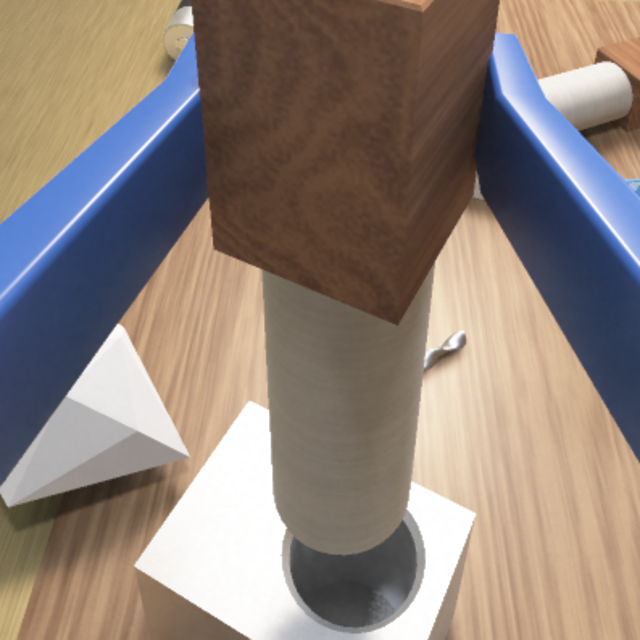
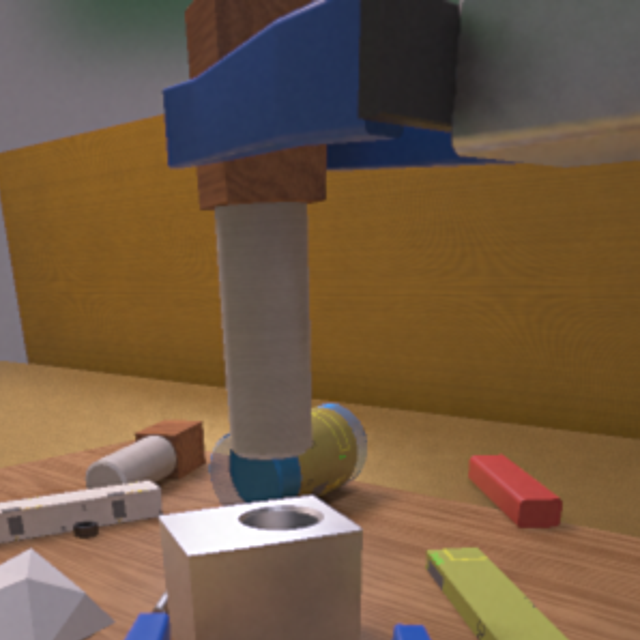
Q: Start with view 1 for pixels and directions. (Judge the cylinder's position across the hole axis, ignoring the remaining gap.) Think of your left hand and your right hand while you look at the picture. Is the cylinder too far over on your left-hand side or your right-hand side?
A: It's too far over on the left-hand side.
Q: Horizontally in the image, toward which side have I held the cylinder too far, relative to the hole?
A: The left.
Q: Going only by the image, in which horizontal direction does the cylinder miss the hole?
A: Leftward
